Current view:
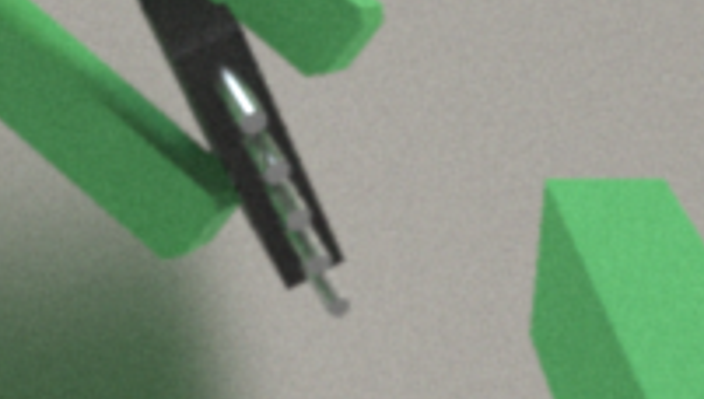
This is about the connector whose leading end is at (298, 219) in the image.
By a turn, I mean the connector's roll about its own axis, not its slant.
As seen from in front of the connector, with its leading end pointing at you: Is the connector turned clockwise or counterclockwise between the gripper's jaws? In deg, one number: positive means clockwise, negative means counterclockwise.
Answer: +29.9
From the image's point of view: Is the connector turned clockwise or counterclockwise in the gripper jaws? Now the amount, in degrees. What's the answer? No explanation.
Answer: 29.9° clockwise
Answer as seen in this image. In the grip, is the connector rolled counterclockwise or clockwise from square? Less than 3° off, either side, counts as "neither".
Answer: clockwise
